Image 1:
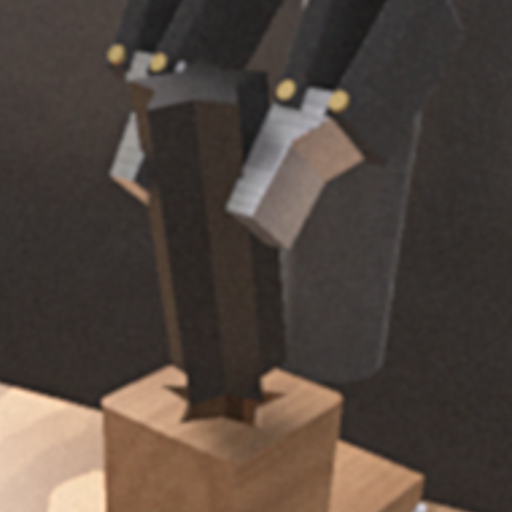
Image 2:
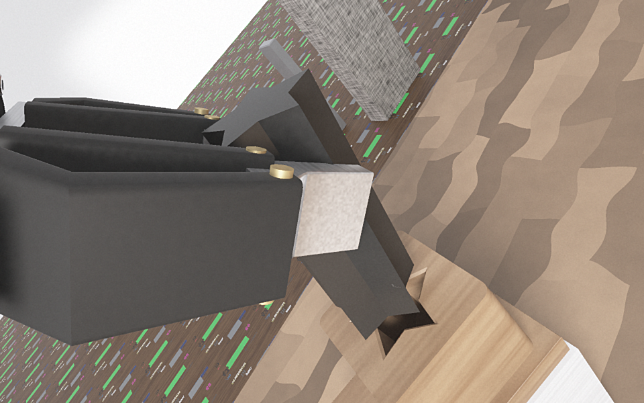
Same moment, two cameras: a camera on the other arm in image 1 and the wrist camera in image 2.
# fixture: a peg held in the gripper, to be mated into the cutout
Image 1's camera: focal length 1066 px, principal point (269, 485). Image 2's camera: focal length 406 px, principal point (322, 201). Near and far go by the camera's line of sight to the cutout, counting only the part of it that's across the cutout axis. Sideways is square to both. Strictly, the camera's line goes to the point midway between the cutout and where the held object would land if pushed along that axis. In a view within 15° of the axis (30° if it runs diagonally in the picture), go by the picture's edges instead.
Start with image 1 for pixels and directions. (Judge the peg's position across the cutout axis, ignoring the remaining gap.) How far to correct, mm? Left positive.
1.2 mm
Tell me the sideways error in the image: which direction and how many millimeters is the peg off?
Right, 1.2 mm
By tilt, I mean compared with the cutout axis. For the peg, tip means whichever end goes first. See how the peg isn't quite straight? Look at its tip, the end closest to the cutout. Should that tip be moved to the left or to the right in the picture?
Left
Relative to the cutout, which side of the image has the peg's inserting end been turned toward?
Right
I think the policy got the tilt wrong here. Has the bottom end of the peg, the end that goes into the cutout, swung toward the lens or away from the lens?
away
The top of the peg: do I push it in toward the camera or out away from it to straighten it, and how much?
Out away from the camera, 8 degrees
